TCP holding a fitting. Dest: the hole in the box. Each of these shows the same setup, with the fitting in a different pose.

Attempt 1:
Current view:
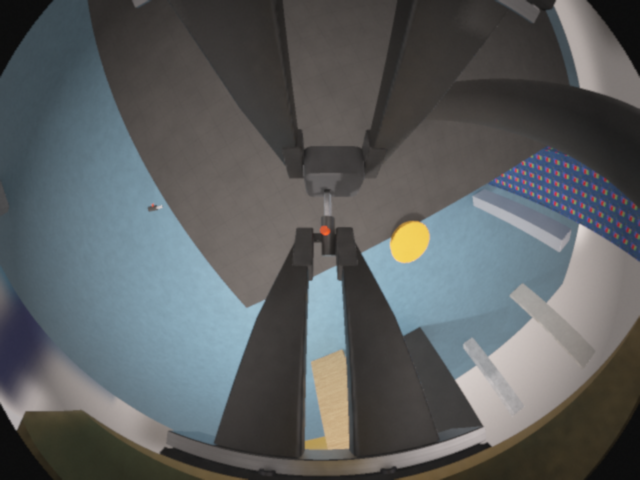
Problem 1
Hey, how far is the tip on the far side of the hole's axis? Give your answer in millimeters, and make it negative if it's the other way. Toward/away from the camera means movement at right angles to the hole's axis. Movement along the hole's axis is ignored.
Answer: 2.1
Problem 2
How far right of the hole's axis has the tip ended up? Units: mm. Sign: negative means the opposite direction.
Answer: 0.0

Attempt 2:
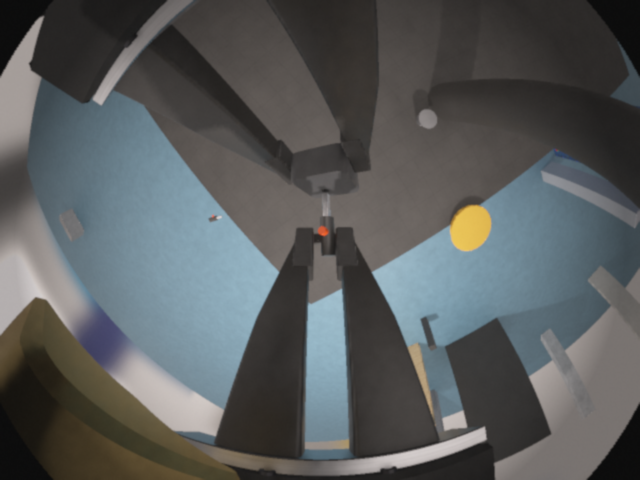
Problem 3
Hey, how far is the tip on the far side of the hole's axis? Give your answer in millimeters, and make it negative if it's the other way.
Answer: 0.0
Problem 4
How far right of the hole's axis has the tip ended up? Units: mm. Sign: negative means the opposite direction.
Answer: 0.0

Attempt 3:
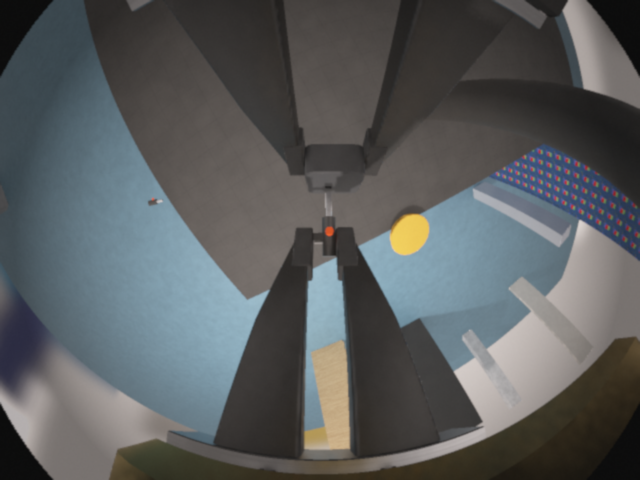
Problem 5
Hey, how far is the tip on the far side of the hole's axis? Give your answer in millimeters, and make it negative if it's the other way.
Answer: 0.0
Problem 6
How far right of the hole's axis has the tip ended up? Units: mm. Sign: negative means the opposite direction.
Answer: 0.0

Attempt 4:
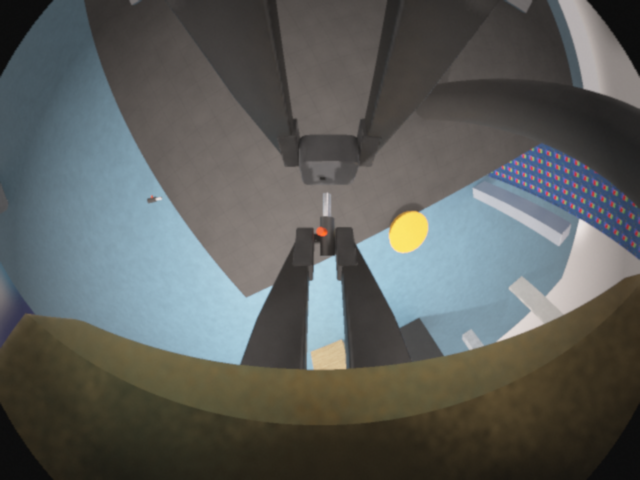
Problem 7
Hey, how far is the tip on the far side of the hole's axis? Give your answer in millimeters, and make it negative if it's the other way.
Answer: 1.0
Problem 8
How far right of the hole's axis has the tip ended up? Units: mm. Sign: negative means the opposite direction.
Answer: 2.1

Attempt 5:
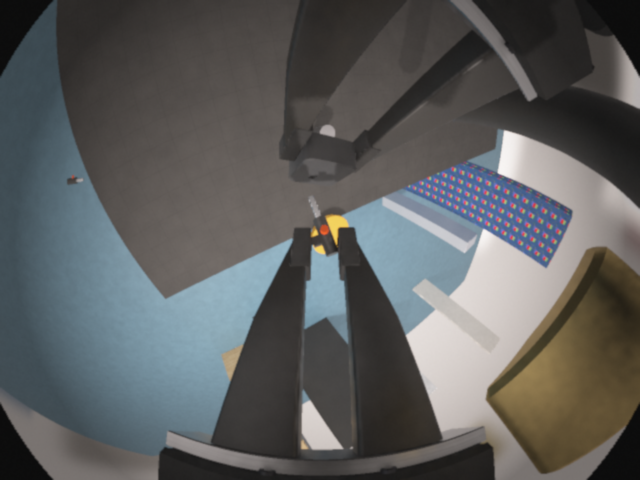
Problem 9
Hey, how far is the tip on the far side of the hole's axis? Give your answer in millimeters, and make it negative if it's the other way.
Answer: 1.6
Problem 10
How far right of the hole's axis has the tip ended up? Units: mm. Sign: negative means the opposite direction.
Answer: -0.8

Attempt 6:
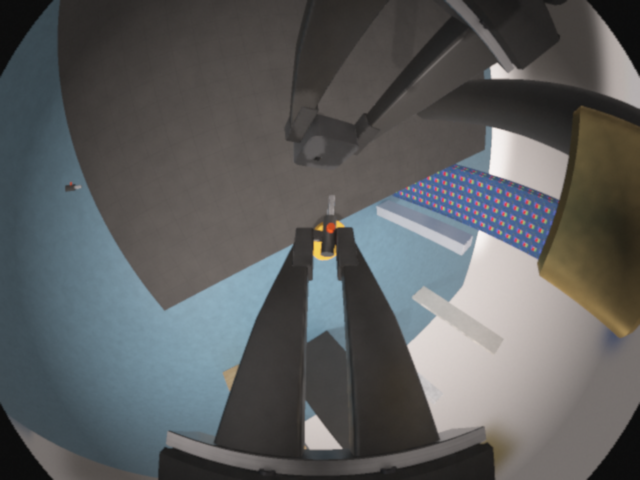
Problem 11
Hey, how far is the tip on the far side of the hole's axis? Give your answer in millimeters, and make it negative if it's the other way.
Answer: 3.9
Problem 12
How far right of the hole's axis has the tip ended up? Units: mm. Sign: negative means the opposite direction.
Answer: 7.0
